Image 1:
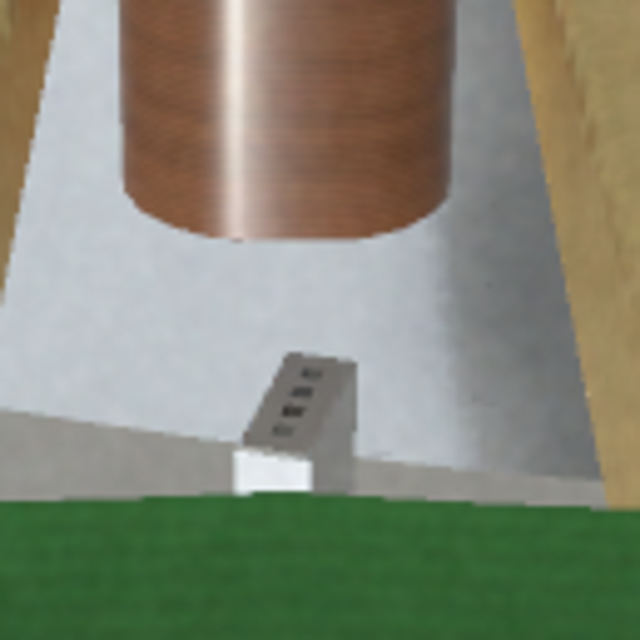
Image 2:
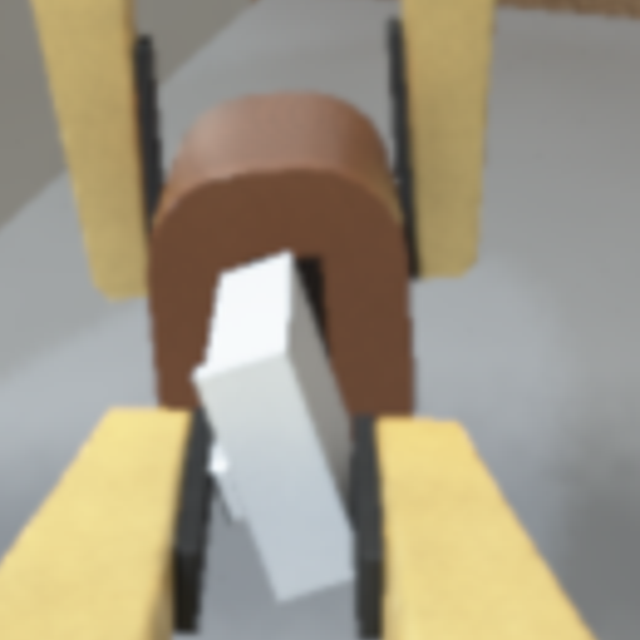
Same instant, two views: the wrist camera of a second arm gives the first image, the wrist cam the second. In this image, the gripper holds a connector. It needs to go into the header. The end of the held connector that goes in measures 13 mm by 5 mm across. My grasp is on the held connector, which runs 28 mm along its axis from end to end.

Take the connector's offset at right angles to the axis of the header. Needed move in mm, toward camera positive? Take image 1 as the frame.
-4.7 mm
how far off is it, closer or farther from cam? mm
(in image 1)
closer, 4.7 mm
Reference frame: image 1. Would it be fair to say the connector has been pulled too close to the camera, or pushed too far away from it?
pulled
